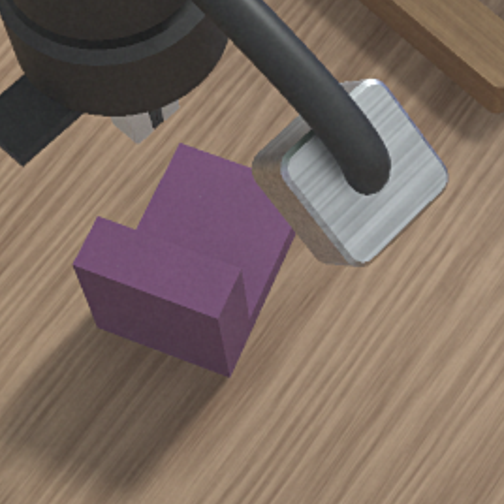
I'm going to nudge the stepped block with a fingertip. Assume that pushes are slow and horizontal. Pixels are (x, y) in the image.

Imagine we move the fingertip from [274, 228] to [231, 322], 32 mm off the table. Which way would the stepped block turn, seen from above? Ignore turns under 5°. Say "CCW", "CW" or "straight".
CW
